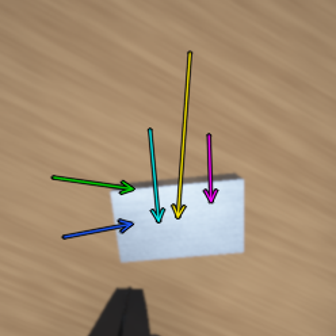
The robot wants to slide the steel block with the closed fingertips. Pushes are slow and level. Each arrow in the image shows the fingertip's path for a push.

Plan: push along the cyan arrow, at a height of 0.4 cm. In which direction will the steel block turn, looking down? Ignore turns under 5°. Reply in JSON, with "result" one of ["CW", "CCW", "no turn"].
{"result": "CCW"}

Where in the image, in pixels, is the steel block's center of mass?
(178, 217)

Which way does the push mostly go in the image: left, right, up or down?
down
